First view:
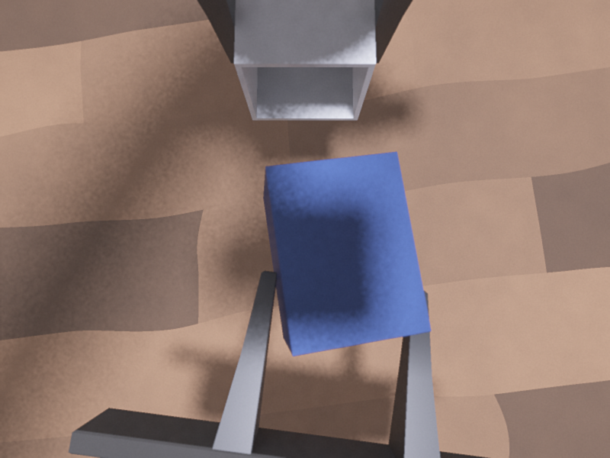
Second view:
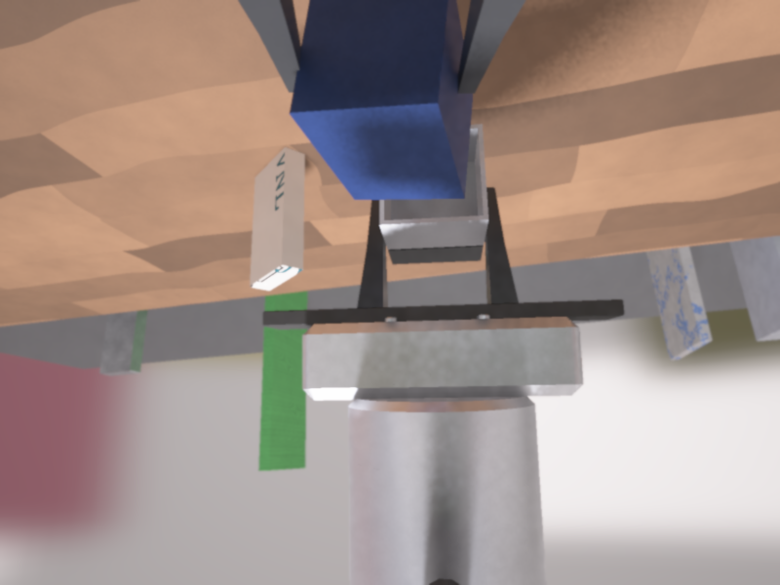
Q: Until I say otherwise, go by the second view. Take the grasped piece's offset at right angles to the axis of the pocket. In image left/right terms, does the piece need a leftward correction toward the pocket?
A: No

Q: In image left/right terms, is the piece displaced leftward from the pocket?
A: Yes

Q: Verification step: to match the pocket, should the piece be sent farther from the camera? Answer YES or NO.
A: YES

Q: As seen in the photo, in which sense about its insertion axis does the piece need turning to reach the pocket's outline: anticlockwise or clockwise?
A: anticlockwise

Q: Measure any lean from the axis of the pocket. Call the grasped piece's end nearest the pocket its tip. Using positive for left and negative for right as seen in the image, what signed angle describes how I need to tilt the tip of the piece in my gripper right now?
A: 9°

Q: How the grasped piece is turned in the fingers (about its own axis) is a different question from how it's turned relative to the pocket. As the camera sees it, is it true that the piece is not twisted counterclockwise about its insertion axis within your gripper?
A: Yes

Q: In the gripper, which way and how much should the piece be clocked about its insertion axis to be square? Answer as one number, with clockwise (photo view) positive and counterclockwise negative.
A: -7°
